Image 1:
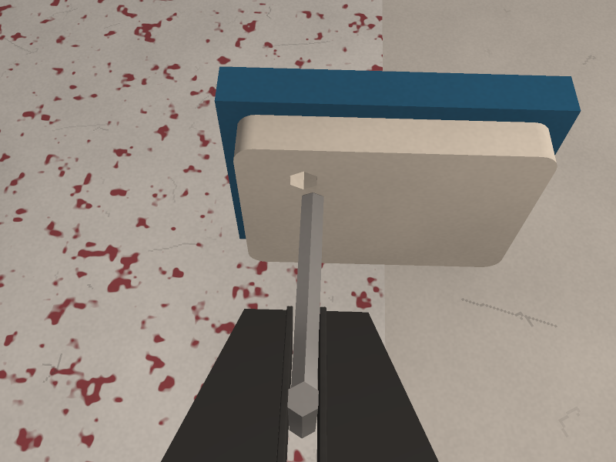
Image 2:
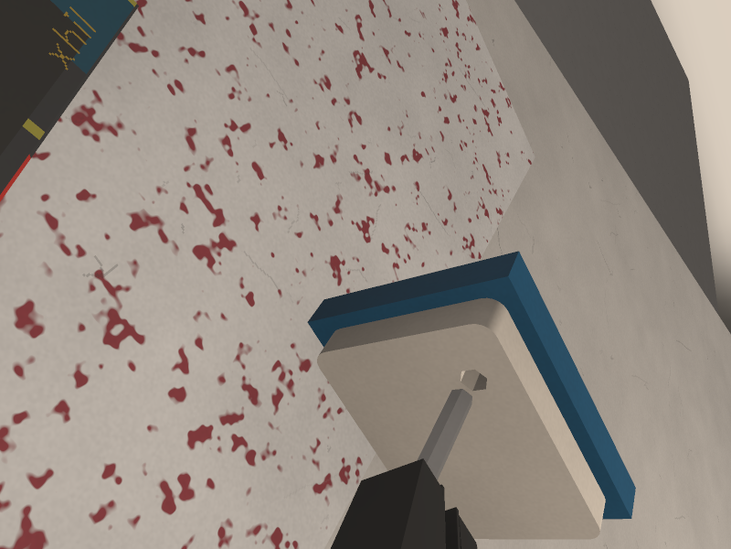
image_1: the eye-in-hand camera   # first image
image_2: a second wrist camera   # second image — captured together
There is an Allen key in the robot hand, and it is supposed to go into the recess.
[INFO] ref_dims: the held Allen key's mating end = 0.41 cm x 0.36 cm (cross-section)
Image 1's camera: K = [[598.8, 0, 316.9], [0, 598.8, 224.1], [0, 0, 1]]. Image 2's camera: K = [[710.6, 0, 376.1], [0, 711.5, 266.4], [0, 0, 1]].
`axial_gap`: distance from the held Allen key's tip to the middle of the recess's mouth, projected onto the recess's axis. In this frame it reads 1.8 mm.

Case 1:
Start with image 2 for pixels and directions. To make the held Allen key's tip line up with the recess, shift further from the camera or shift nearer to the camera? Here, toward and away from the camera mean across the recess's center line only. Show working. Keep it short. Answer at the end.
Image 2: tip at [462, 396], recess at [473, 380]
Image 1: tip at [312, 198], recess at [303, 180]
Let g be the gap along the axis, d the offset away from image 2's camera, and s the offset to the right in image 2
s ≈ -0.7 mm
In image 2 it looks 3.2 mm out along the axis: 0.73 g + 0.69 d = 3.2
In image 1 it looks 1.6 mm across the axis (right is positive): 0.76 d + 0.65 s = 1.6
Solving: g = 1.8 mm, d = 2.7 mm
=> Nearer
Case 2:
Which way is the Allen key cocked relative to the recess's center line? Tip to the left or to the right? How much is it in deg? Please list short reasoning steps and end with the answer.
Tip at [462, 396]
10 mm back along its center line: [441, 440]
If it were straight, that would be at [443, 441]
The difference has a component of 2.4 px to the left
At about 6.56 px/mm, that's 2.4 / 6.56 = 0.4 mm
Its tail end leans asin(0.4 / 10) = 2° that way, so its tip points to the right
=> 2 deg right
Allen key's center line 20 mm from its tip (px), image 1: [307, 313]
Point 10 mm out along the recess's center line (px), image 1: [301, 233]
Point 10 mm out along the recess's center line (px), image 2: [455, 424]
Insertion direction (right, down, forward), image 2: [0.38, -0.56, 0.74]
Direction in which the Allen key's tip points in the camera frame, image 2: [0.41, -0.55, 0.73]
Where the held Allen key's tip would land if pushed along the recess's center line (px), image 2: [465, 388]
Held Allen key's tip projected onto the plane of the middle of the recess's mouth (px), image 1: [313, 189]
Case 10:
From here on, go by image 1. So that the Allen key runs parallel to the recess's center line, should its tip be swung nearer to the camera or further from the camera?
Further
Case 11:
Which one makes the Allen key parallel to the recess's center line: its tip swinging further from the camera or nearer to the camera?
Further
